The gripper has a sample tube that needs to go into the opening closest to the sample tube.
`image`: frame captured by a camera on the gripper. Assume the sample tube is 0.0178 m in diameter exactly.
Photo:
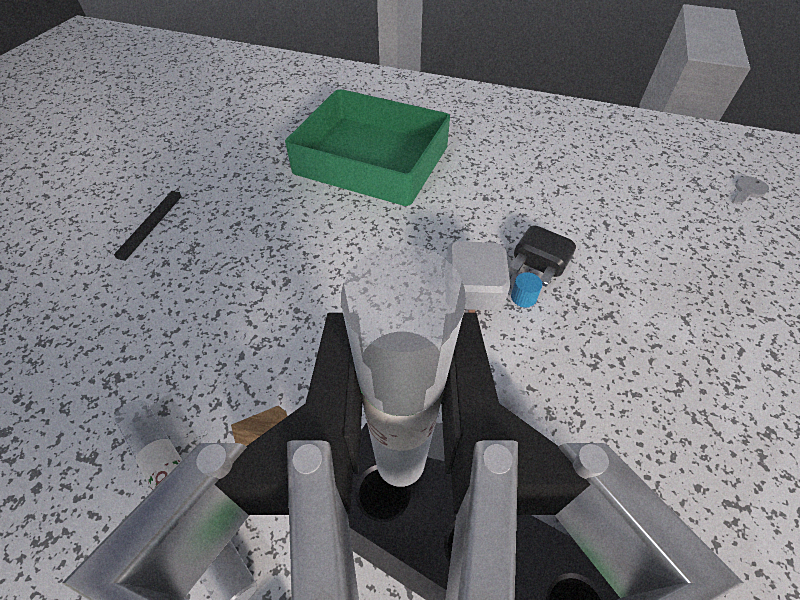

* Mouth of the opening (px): (383, 491)
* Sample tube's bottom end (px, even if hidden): (400, 461)
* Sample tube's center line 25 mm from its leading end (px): (400, 445)
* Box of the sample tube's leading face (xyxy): [379, 439, 422, 484]
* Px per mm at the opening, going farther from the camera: 2.8
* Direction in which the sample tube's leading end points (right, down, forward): [0.00, 0.51, 0.86]
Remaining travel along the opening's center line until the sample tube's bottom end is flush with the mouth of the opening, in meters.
Hard to tell from nearly end-on: roughly 0.0050 to 0.0250 m. A side view would help.
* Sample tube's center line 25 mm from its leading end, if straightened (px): (400, 435)
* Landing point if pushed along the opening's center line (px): (400, 471)
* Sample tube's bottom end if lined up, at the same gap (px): (382, 482)
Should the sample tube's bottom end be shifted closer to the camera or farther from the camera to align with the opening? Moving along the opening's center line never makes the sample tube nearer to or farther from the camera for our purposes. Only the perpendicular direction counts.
Closer
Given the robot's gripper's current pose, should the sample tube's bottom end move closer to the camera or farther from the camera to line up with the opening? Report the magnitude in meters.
0.0072 m closer
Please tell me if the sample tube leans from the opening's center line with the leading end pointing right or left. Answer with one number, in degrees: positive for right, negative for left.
0
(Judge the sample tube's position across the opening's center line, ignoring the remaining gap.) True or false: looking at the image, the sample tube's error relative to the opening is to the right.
True
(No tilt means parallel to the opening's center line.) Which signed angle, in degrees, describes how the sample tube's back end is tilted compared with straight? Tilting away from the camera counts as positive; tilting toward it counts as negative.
-7°
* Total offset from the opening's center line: 0.0101 m
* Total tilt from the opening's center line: 7°
